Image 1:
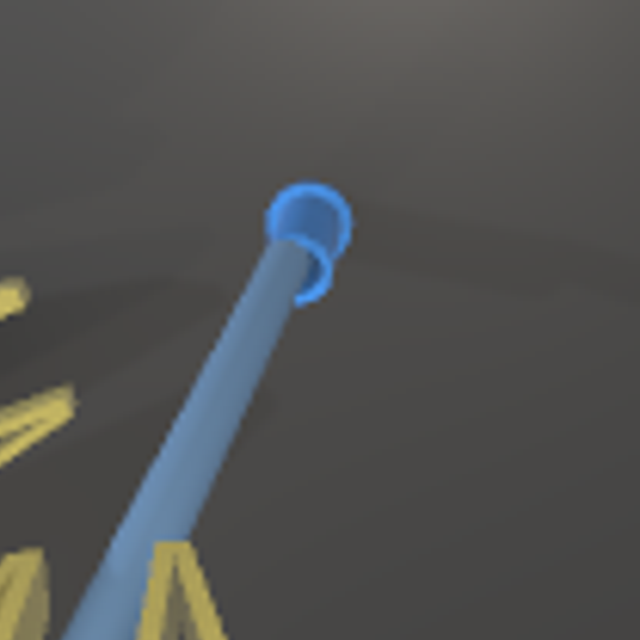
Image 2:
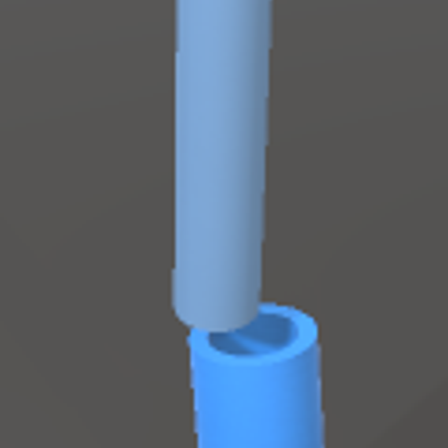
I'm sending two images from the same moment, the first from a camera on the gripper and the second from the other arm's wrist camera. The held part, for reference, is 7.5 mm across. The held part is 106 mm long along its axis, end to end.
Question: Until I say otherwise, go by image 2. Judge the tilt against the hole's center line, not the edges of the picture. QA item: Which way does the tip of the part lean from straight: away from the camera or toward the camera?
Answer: The tip leans 11° away from the camera.

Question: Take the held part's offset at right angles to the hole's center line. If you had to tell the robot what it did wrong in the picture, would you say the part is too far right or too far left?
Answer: I'd say it's too far left.

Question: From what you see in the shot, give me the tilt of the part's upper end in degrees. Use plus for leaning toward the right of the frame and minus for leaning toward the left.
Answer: 5°

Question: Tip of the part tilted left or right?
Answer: Left
